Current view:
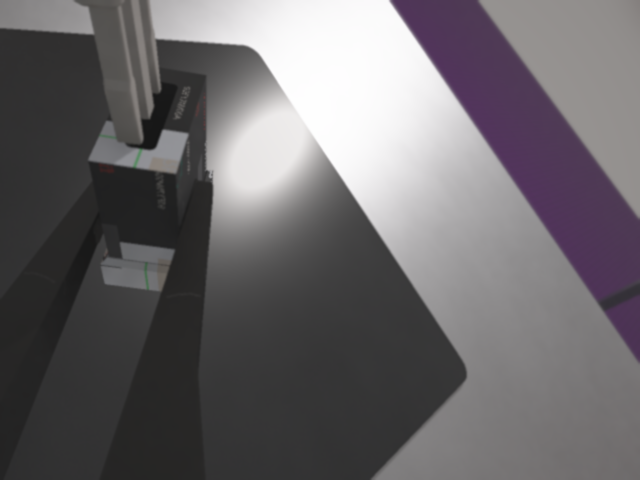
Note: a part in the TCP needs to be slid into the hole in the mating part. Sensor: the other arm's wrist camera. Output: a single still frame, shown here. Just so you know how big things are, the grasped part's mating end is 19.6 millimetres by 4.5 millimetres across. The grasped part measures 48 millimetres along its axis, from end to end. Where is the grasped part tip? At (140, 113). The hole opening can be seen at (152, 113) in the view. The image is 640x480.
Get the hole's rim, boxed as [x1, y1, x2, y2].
[125, 81, 177, 149]

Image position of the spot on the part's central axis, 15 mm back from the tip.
(128, 44)

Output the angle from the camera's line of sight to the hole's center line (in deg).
51.0

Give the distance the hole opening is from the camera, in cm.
11.9 cm

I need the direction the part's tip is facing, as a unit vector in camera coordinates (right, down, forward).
[-0.11, 0.63, 0.77]

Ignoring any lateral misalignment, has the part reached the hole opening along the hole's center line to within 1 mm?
Yes

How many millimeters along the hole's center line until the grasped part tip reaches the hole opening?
0 mm

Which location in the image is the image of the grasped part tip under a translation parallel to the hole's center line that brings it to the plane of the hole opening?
(140, 114)

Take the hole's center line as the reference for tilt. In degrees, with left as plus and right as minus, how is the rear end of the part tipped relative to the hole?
+2.5°

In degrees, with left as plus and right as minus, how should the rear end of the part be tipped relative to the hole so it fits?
-2.5°

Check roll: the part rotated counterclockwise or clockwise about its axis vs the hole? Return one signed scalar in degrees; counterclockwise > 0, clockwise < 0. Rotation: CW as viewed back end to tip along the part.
1.2

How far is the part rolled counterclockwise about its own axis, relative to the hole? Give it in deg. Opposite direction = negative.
1.2

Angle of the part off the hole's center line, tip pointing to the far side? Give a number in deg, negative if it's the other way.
-0.8
